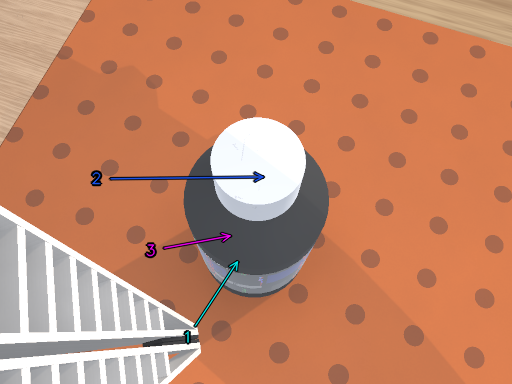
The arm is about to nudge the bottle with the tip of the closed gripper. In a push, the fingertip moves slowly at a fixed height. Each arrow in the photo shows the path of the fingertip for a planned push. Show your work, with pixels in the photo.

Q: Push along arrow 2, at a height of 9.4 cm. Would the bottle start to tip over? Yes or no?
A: Center of mass: (255, 220)
Path: (110, 178) to (262, 176)
The push is 9.4 cm up, and the edge of the base is 2.6 cm past the center of mass.
Tipping takes table friction over about 0.3, and most tables have more.
Answer: Yes
